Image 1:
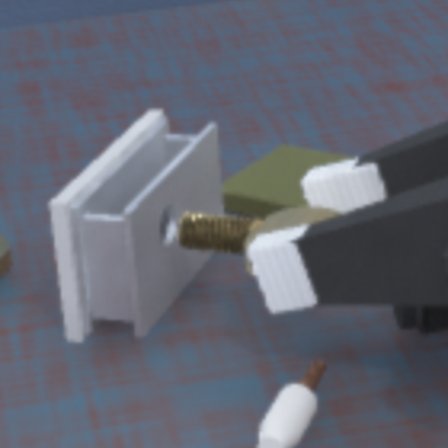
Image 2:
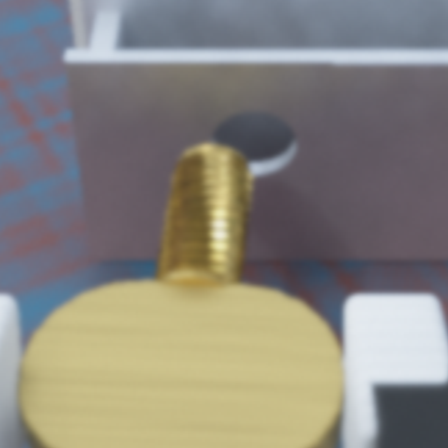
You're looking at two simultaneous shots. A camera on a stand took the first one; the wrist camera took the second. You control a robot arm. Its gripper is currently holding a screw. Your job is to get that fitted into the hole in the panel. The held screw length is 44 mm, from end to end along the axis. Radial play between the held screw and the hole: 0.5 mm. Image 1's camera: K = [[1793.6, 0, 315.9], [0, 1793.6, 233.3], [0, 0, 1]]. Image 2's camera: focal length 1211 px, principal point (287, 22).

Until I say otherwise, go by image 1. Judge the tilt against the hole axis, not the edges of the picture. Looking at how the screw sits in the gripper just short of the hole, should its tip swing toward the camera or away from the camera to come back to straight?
Its tip should swing 2.9° toward the camera.
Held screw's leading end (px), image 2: (213, 172)
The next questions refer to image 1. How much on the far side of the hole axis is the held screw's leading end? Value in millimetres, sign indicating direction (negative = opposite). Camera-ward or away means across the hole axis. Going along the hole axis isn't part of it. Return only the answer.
-5.0
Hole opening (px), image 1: (168, 224)
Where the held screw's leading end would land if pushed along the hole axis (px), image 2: (215, 135)
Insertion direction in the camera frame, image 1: [-0.95, -0.08, 0.29]
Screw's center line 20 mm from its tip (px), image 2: (195, 298)
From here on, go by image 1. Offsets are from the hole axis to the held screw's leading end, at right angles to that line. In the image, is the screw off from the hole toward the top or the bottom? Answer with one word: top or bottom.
bottom
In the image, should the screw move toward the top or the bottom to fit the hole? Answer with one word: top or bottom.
top
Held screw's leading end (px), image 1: (184, 230)
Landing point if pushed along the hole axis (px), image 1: (161, 228)
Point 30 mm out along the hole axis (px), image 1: (275, 233)
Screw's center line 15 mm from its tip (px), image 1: (237, 236)
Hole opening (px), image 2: (254, 143)
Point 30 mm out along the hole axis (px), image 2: (249, 329)
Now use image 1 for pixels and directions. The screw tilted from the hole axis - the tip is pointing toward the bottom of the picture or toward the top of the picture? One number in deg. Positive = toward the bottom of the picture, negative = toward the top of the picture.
-1.4
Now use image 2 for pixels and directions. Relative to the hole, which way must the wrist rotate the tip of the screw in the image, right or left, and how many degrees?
Left, 3.2 degrees
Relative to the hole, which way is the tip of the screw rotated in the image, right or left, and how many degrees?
Right, 3.2 degrees
